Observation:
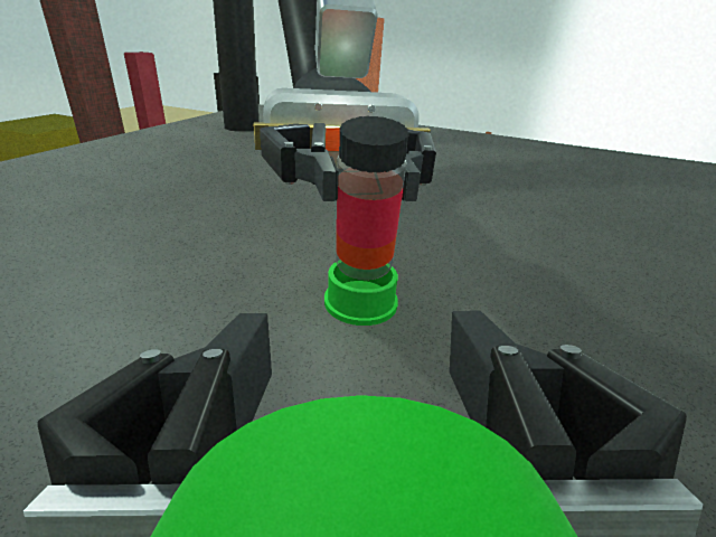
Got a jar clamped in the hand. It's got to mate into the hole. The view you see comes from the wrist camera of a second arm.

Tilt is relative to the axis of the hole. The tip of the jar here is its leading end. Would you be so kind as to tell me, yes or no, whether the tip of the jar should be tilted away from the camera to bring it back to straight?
No
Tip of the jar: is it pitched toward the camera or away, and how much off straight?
Away, 12.1°
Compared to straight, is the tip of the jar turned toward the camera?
No
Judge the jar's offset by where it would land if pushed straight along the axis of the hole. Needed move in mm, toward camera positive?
-4.6 mm
